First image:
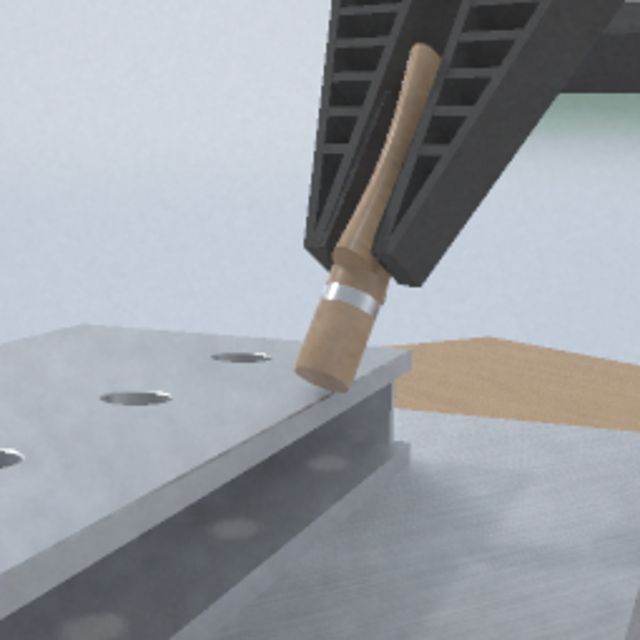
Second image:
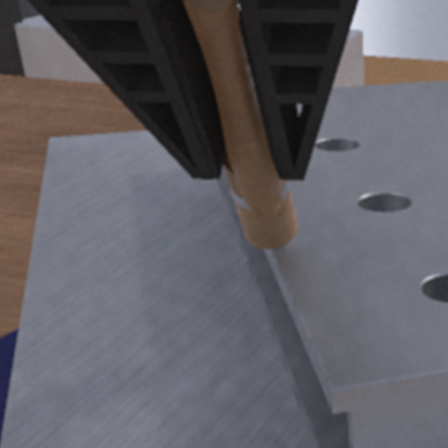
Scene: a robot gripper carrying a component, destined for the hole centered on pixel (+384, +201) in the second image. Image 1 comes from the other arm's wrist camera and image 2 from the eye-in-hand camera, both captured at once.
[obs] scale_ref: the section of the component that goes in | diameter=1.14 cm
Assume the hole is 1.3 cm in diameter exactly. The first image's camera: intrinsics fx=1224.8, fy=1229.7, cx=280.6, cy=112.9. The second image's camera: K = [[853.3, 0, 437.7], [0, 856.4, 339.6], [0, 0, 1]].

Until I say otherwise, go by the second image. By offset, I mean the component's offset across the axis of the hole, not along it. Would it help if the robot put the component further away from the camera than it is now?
Yes
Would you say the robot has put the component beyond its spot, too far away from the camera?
No
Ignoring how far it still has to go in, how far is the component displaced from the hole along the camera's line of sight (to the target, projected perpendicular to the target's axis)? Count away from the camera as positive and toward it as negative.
-22.3 mm
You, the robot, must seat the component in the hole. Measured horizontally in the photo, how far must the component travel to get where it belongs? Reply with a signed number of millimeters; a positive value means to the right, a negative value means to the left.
+25.9 mm
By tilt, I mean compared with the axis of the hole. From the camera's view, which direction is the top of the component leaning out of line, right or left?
Left
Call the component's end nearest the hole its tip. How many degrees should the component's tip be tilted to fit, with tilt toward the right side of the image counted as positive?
-4°
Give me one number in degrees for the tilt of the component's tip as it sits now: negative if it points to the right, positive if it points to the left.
-4°
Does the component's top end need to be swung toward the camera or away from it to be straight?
The top end needs to be swung away from the camera.
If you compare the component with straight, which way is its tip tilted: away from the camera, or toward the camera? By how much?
Away from the camera, 32 degrees
